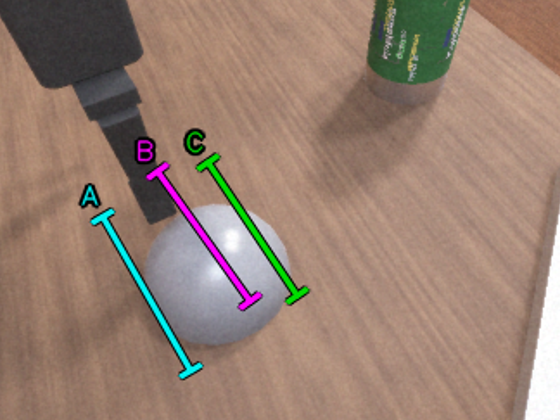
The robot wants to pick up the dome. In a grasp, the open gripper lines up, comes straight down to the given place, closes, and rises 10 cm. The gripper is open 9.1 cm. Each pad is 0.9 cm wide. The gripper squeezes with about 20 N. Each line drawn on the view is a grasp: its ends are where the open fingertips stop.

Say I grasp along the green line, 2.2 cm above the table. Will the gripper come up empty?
Yes.
